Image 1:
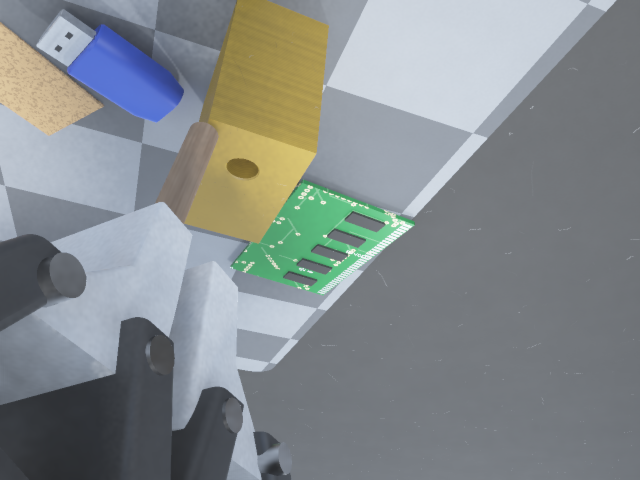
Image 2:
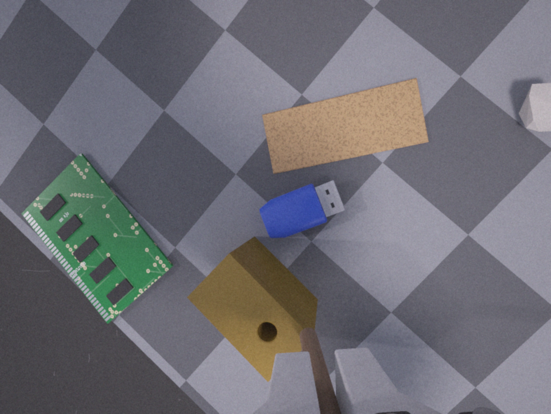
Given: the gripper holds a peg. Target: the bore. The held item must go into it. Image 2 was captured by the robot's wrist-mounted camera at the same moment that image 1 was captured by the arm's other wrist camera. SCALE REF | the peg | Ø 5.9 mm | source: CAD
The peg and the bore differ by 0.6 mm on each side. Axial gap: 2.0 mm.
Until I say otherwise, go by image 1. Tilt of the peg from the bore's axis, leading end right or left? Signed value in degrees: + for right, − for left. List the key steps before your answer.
Leading end at (203, 133)
20 mm back along its center line: (173, 204)
If it were straight, that would be at (183, 215)
The difference has a component of 12.0 px left
At about 5.74 px/mm, that's 12.0 / 5.74 = 2.1 mm
Its rear end leans asin(2.1 / 20) = 6° that way, so its leading end points right
Final answer: 6

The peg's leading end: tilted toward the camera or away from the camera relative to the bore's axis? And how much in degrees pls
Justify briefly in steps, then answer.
If it were straight, the peg would be seen about 50° from end-on
It's seen about 43° from end-on
Its rear end leans 50 - 43 = 7° toward the camera, so its leading end points away from the camera
Final answer: Away, 7°

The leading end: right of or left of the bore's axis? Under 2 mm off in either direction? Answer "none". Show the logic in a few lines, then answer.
Leading end at (203, 133), bore at (242, 169)
Gap along the axis ≈ 2.0 mm
Pushed straight in, it lands at (205, 126)
Its miss has a component of 44.6 px left
Scale that way ≈ 4.78 px/mm
Offset = 44.6 / 4.78 = 9.3 mm
Final answer: Left

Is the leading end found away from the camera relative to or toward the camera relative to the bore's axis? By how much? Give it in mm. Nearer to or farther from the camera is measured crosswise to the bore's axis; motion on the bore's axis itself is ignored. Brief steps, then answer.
Image 1: leading end at (203, 133), bore at (242, 169)
Image 2: leading end at (308, 336), bore at (267, 332)
Let g be the gap along the axis, d the offset away from image 1's camera, and s the offset to the right in image 1
s ≈ -9.3 mm
In image 1 it looks -5.5 mm out along the axis: 0.79 g + 0.61 d + 0.03 s = -5.5
In image 2 it looks 13.2 mm across the axis (right is positive): -0.97 d - 0.26 s = 13.2
Solving: g = 2.0 mm, d = -11.1 mm
Final answer: Toward, 11.1 mm
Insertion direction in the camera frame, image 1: [0.07, -0.85, 0.52]
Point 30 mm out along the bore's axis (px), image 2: (246, 379)
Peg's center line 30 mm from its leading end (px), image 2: (321, 387)
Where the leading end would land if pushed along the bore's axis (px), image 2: (308, 333)

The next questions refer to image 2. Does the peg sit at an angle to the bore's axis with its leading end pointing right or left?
Left

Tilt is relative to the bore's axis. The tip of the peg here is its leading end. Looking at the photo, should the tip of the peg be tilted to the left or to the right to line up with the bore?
To the right.
